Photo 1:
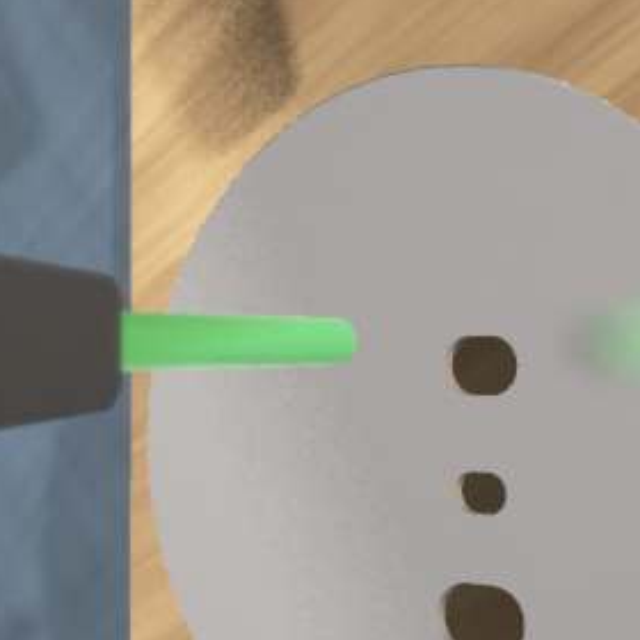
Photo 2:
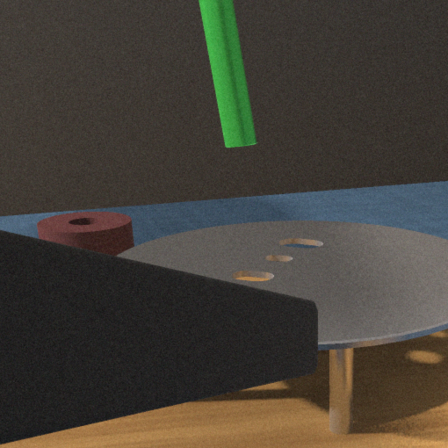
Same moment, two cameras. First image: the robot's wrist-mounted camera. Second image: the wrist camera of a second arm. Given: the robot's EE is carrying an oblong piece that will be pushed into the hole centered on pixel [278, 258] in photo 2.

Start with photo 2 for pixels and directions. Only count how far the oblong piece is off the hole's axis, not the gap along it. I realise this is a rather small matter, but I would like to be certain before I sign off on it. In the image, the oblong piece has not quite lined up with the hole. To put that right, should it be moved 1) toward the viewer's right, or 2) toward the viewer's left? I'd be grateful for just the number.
1
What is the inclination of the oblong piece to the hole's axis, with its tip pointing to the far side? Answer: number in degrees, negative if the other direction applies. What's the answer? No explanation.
-4
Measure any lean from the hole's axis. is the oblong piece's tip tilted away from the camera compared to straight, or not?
no
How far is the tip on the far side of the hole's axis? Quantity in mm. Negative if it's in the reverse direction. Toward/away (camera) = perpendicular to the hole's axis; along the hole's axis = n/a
-17.1
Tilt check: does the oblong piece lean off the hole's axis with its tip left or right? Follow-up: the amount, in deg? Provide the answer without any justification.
7° right
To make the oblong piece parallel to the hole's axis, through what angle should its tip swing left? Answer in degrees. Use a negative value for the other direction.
7
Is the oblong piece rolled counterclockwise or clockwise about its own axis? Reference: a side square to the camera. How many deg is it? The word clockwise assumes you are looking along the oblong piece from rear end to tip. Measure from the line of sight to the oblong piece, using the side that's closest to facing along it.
27° clockwise
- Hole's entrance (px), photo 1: [480, 493]
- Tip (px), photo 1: [327, 341]
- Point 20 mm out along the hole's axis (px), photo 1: [388, 508]
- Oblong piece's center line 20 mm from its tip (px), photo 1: [223, 341]
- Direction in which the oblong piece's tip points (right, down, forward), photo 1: [0.45, 0.00, 0.89]
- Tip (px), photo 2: [241, 145]
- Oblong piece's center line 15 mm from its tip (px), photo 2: [228, 73]
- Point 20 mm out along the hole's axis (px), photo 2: [275, 181]
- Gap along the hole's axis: 31.1 mm
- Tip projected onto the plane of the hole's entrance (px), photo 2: [247, 279]
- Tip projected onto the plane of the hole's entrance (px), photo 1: [479, 342]
